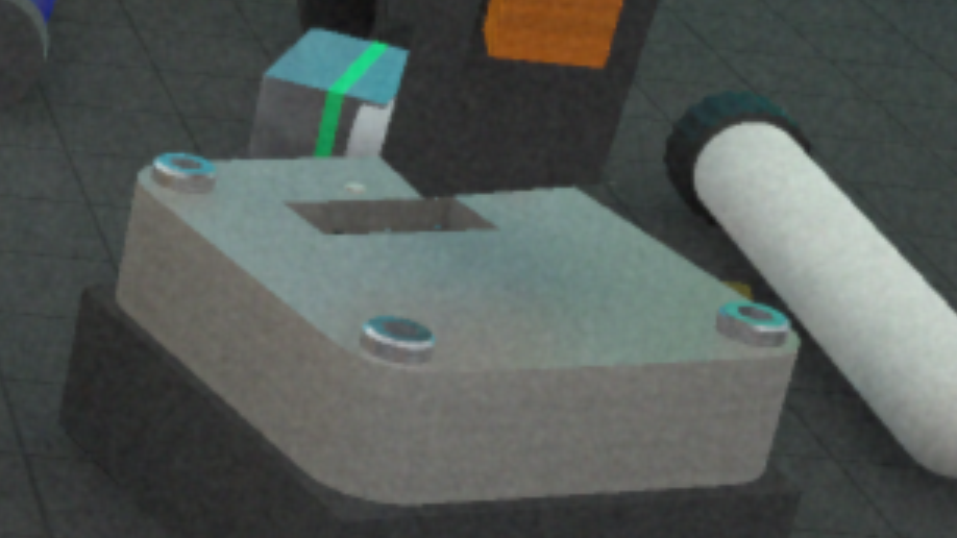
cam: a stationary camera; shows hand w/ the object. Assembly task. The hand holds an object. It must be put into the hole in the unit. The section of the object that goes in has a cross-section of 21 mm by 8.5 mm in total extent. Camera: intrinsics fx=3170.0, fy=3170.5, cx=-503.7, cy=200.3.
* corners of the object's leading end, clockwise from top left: (378, 158), (551, 145), (598, 186), (422, 200)
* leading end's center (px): (488, 172)

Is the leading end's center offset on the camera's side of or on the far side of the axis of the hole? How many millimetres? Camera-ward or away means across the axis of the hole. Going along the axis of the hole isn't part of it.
camera's side, 3.0 mm

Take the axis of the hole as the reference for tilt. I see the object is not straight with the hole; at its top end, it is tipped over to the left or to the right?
It is tipped to the right.

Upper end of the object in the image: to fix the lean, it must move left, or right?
left
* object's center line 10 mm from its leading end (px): (514, 86)
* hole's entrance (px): (391, 215)
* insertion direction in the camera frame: [-0.10, 0.92, 0.37]
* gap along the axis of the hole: 7.9 mm

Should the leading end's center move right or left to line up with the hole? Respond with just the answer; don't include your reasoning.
left

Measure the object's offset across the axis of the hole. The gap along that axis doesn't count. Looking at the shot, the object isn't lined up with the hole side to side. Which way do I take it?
Left
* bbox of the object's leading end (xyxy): [378, 145, 598, 200]
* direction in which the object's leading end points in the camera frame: [-0.10, 0.86, 0.50]

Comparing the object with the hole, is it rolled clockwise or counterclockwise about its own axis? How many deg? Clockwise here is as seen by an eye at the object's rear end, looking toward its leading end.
counterclockwise, 1 deg
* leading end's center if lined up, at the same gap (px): (406, 145)
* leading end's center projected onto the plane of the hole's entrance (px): (471, 243)

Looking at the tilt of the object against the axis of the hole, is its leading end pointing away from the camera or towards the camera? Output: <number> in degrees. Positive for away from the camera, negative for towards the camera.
+8

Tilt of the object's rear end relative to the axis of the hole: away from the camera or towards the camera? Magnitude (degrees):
towards, 8 deg
